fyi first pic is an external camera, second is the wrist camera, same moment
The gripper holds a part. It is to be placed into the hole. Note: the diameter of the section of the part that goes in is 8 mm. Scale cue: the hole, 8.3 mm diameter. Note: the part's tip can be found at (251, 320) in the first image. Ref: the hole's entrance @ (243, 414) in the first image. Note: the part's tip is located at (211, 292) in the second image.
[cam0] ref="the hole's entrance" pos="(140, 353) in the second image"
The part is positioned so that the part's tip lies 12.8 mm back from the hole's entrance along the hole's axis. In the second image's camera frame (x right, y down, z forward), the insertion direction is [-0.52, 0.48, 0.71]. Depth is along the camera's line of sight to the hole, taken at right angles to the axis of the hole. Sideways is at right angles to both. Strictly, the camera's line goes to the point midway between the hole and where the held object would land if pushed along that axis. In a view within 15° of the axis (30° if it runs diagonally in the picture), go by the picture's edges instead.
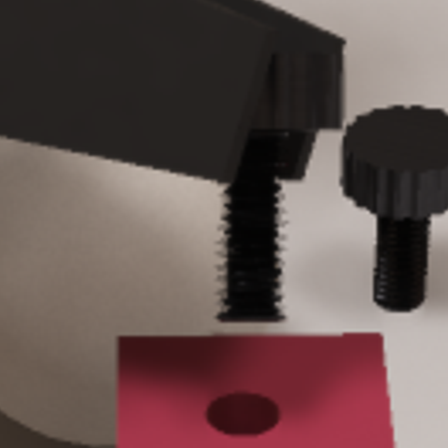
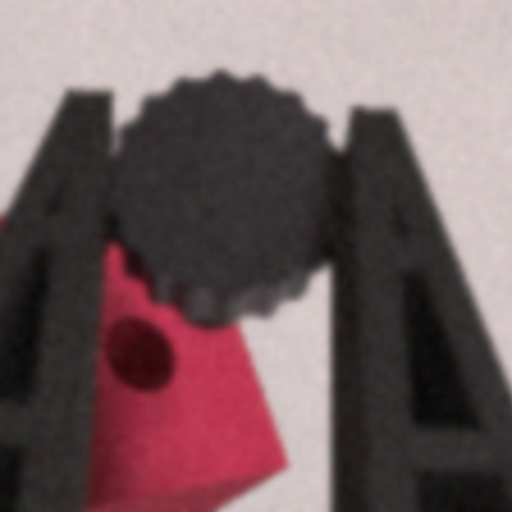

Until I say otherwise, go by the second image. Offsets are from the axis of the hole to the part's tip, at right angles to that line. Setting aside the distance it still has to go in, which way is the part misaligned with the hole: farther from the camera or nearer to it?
Farther
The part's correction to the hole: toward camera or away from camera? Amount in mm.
Toward camera, 0.8 mm.
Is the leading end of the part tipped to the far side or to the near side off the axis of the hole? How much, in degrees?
29° to the far side
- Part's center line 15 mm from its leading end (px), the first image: (252, 178)
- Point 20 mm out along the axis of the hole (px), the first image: (246, 260)
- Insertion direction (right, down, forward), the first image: [0.04, 0.74, 0.67]
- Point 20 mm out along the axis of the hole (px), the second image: (251, 266)
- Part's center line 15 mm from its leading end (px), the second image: (219, 236)
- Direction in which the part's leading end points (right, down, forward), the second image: [-0.03, 0.40, 0.92]
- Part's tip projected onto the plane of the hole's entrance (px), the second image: (143, 347)
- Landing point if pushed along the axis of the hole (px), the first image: (249, 417)
